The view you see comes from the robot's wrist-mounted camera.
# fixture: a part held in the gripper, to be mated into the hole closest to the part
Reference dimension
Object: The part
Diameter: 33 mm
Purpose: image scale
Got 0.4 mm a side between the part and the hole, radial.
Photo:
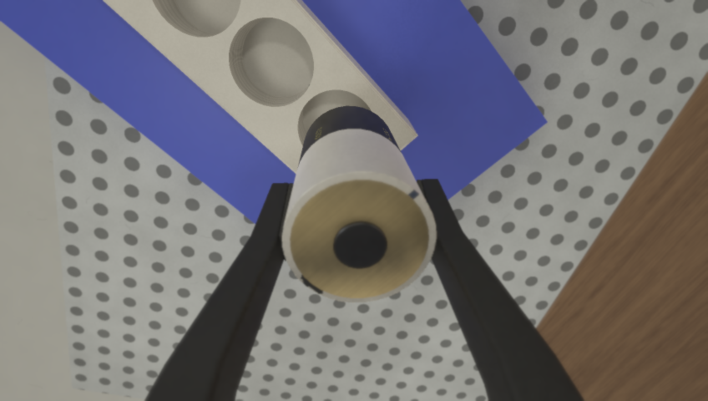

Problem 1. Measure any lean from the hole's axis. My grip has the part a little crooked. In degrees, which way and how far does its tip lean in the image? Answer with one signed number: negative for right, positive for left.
2°
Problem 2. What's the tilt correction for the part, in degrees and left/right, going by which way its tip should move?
2° right
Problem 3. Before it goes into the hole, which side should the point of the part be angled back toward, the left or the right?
It should be angled back toward the right.
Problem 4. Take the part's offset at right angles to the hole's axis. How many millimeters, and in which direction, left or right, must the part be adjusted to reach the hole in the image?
5 mm, left
